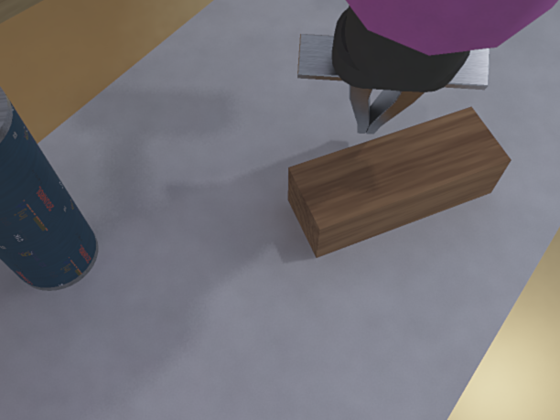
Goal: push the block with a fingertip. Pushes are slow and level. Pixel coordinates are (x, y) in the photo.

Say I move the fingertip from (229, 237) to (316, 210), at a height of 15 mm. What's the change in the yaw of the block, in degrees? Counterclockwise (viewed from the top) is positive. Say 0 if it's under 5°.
0
